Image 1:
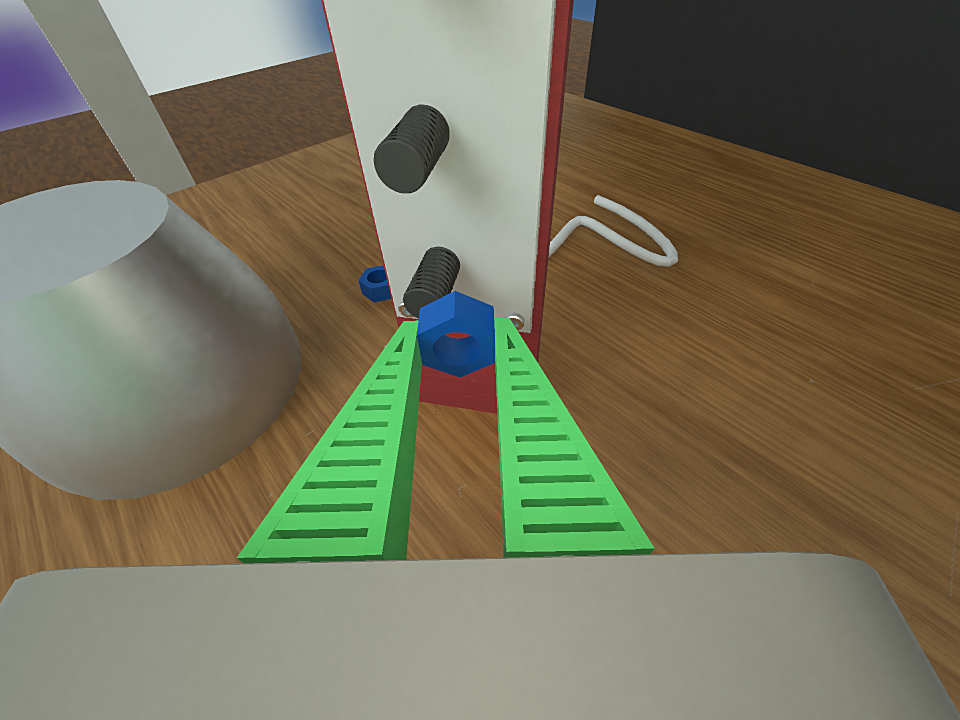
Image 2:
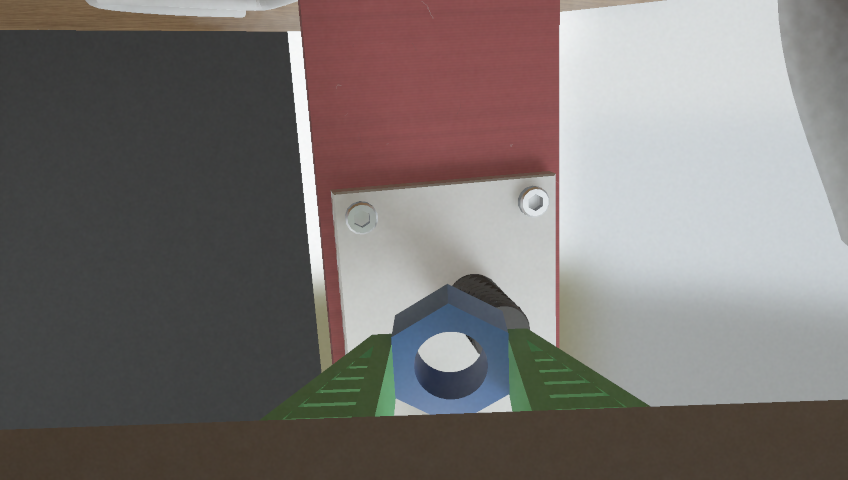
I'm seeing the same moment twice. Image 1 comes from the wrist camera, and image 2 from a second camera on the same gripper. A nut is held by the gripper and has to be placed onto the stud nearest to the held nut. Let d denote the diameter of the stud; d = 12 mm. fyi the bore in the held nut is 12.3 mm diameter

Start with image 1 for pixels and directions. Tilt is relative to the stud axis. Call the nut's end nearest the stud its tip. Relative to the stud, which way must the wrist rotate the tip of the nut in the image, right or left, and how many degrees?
Right, 11.7 degrees

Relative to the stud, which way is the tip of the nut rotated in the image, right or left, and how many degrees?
Left, 11.7 degrees

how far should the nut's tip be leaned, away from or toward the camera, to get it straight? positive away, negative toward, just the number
-5.0°

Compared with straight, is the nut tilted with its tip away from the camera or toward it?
It's tilted with its tip away from the camera.

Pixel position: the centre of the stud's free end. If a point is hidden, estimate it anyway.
[422, 306]

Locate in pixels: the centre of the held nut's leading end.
[458, 322]

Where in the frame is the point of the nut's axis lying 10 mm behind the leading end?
[457, 349]

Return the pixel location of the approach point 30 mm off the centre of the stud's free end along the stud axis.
[384, 390]

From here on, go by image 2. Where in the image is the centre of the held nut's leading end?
[449, 341]

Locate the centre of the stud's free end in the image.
[501, 333]

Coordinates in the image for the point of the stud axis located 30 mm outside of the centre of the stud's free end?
[565, 410]

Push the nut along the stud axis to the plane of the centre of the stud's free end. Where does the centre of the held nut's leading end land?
[445, 334]

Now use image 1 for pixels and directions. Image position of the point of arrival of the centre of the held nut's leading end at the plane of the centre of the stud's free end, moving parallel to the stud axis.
[461, 314]
